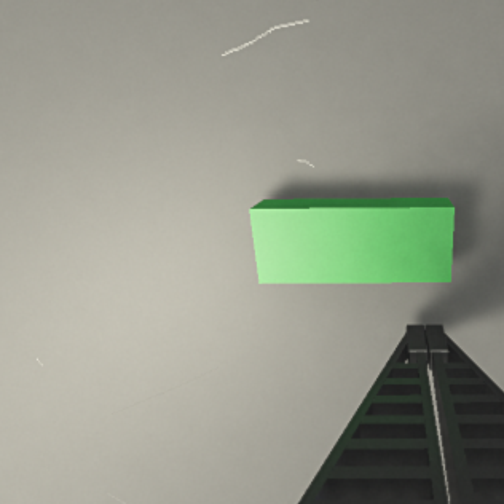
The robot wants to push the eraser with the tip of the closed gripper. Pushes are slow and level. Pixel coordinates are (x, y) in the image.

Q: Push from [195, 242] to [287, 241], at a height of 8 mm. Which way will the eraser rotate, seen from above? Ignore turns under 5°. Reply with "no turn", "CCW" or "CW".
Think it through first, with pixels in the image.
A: In the image, it goes mostly right.
The center of mass is at [355, 239].
The push's line passes through the center of mass.
Pushing right, through the center of mass, slides it with almost no turn.
Answer: no turn
